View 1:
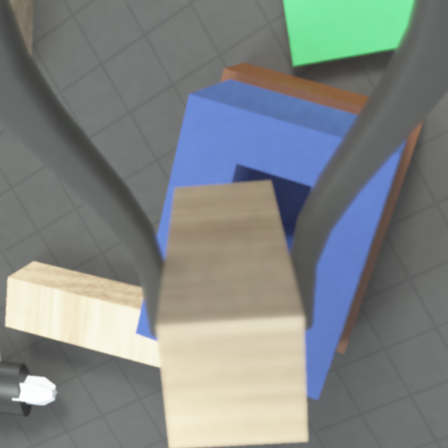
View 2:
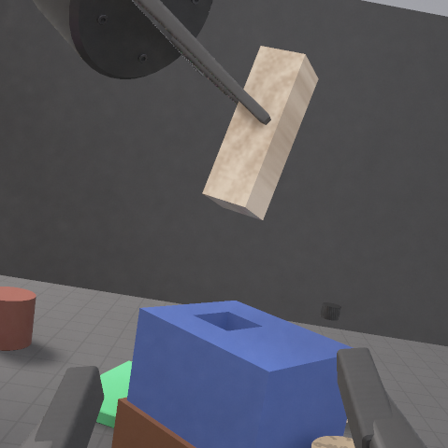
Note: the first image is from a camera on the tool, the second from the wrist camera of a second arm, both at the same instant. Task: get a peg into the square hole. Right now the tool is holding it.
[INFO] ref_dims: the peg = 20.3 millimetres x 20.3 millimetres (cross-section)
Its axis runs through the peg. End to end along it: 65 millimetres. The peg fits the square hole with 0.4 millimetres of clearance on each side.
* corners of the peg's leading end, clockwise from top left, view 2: (202, 193), (245, 207), (262, 220), (222, 207)
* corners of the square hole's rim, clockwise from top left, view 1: (236, 163), (311, 186), (290, 259), (218, 235)
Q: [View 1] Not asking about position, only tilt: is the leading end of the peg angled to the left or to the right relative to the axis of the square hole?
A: left
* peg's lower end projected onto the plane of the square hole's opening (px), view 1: (272, 183)
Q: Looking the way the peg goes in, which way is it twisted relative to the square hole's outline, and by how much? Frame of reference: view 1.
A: Counterclockwise, 17°
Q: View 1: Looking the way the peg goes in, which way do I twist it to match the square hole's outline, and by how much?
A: Clockwise, 17°
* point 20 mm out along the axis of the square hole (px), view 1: (245, 231)
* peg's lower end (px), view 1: (225, 229)
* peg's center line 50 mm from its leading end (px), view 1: (231, 336)
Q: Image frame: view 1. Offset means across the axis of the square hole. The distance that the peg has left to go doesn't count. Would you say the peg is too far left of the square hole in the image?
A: No
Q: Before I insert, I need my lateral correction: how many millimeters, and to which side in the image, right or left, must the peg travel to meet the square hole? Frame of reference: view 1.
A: 2 mm, left
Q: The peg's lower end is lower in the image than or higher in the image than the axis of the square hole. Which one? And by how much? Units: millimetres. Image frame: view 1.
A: higher, 8 mm
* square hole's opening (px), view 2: (227, 320)
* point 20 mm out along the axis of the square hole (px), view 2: (235, 274)
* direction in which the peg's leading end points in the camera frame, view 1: [0.03, -0.39, 0.92]
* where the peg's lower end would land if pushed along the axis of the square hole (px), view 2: (215, 315)
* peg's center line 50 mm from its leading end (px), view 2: (277, 95)
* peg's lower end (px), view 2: (233, 207)
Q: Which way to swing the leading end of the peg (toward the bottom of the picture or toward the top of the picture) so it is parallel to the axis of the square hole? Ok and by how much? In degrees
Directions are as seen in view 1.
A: down, 4 degrees
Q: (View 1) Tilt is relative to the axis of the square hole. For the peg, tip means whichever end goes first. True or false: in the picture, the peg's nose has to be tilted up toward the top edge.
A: False
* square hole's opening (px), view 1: (263, 211)
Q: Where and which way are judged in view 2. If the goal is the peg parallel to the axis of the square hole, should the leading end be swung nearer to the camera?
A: no
